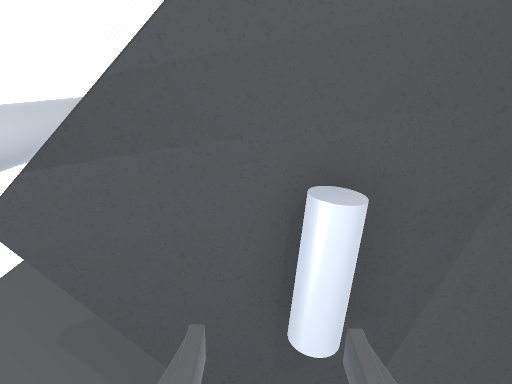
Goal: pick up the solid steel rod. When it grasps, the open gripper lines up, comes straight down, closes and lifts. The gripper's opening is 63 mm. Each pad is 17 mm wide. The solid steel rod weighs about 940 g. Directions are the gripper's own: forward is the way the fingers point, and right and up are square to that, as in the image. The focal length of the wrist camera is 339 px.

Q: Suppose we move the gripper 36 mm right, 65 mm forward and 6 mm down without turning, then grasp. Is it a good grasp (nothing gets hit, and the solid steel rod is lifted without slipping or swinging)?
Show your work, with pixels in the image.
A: Open fingertips: [277, 276] and [376, 279]
Their height above the table: 31 mm
Way in: clear.
The fingers overlap it by 7 mm from their tips.
They meet a corner or a slope.
That's too steep for friction to hold.
Answer: No.
